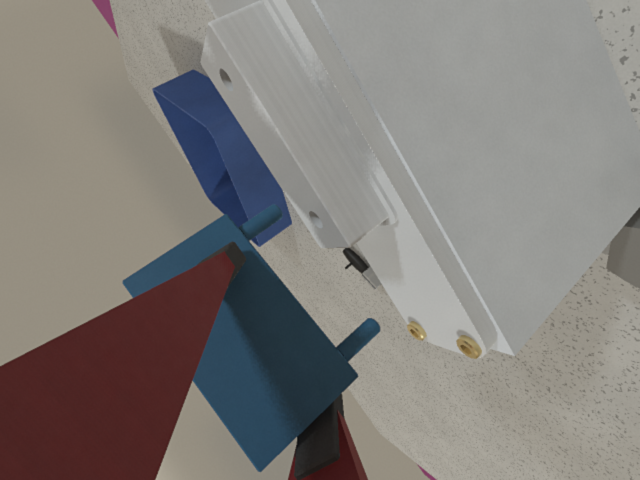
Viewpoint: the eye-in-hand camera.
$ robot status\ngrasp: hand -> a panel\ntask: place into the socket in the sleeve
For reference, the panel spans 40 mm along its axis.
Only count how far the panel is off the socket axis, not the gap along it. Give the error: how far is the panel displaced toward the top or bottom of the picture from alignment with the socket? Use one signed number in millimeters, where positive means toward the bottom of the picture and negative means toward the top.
+30.2 mm

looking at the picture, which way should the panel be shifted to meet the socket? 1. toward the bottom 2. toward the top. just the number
2

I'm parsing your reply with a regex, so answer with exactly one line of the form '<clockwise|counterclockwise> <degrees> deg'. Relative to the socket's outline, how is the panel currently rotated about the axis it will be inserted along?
counterclockwise 23 deg

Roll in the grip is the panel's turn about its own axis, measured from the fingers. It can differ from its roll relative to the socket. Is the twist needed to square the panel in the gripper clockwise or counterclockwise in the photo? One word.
clockwise

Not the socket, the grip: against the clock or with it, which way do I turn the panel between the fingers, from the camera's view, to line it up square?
with

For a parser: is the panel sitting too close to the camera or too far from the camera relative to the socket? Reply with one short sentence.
It is too far from the camera.

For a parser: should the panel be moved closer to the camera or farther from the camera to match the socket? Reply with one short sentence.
It should be moved closer to the camera.

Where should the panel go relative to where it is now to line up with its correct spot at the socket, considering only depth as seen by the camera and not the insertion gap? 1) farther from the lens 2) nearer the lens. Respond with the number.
2
